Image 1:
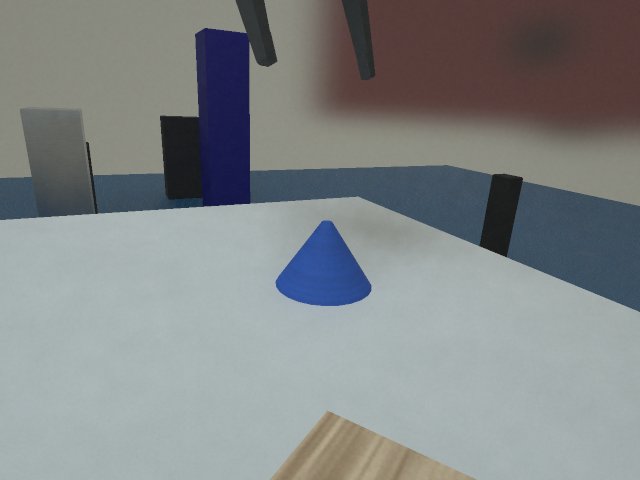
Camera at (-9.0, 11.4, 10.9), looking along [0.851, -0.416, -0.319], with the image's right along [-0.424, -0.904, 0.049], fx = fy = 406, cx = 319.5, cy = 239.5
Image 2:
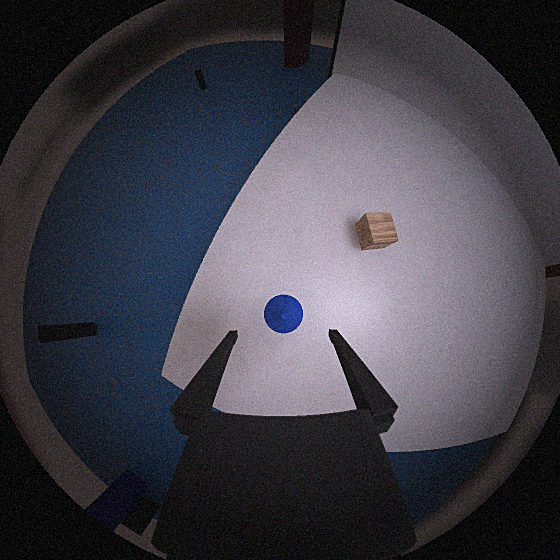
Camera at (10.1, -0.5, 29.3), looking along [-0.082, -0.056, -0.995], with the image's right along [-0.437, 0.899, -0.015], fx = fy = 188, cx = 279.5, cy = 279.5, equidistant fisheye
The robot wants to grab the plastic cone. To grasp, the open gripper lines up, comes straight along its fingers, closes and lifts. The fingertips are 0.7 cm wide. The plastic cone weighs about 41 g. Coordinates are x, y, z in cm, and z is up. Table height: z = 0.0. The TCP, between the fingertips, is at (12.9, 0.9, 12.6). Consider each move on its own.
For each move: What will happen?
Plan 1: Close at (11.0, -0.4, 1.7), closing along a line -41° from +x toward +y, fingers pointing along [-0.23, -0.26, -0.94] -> It slips out of the fingers as they lift.
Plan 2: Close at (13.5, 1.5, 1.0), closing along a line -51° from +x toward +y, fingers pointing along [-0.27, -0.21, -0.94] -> It slips out of the fingers as they lift.
